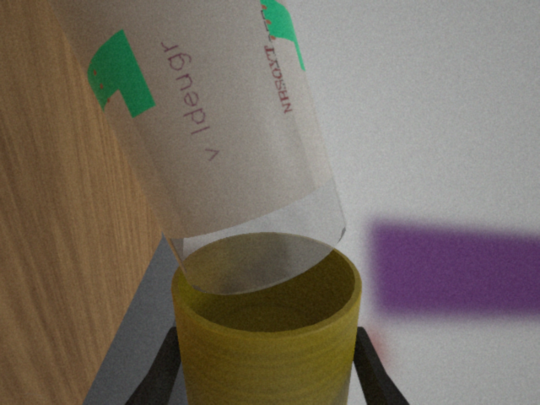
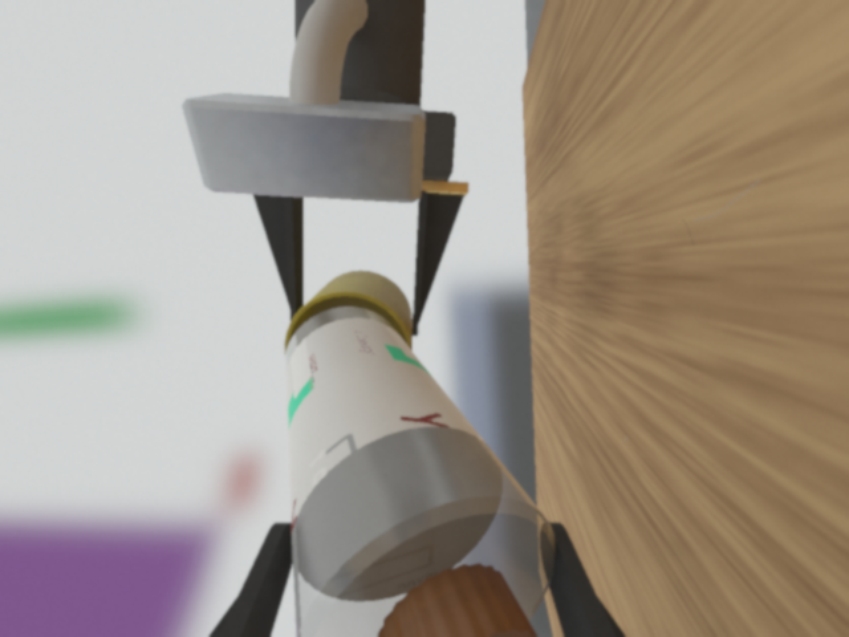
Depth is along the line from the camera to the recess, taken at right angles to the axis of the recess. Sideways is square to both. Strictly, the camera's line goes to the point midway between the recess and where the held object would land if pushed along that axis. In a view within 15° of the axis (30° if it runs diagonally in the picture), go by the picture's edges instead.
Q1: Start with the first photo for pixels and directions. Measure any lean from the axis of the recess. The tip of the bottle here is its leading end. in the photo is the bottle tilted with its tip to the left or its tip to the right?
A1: right
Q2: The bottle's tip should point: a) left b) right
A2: a
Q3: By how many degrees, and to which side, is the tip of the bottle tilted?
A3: 18.9° to the right
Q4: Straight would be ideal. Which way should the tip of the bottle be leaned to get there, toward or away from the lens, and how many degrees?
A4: Away from the lens, 1.9°
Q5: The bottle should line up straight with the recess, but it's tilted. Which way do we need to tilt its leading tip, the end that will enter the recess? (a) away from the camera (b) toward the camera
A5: a
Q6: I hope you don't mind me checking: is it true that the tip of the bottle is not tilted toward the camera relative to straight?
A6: No
